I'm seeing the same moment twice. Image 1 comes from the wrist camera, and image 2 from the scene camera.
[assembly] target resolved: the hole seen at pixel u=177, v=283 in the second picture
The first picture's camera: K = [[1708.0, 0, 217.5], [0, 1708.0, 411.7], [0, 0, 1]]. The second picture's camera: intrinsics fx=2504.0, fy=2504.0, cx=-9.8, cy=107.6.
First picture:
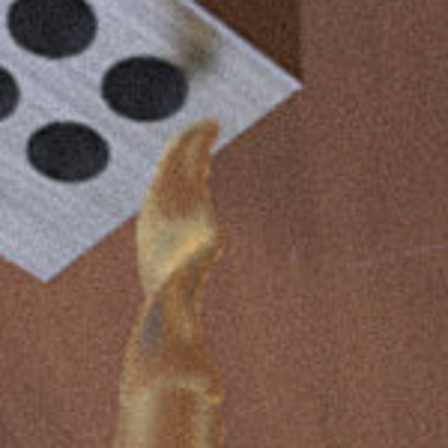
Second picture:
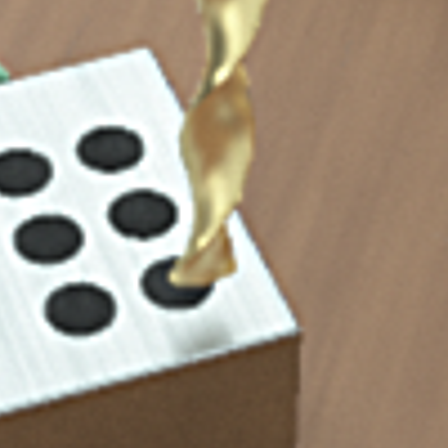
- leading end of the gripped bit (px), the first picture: (188, 147)
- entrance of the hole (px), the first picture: (144, 89)
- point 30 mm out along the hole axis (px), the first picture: (134, 293)
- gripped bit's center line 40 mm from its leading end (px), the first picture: (173, 383)
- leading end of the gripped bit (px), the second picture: (203, 273)
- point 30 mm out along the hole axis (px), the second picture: (176, 114)
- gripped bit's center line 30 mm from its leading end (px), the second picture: (222, 71)
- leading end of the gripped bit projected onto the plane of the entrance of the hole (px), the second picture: (203, 308)
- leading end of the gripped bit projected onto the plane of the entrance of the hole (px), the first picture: (189, 106)
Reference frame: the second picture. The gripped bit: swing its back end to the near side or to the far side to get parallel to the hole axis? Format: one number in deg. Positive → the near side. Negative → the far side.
11
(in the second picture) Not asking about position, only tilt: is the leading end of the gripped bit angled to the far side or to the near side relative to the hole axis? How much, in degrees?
near side, 11°
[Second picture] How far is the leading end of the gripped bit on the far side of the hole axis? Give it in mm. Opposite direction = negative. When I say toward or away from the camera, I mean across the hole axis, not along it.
-4.3
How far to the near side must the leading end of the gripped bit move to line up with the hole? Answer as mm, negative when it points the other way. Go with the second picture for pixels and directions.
-4.3
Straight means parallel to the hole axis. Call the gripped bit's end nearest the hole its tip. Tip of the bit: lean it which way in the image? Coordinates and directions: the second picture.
Right
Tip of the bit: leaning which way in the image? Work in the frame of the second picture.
Left
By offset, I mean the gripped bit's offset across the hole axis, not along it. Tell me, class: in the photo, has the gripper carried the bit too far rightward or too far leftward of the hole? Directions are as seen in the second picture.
It has carried it too far rightward.
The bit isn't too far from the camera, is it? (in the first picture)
Yes, it is.
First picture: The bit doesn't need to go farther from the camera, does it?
No, it doesn't.
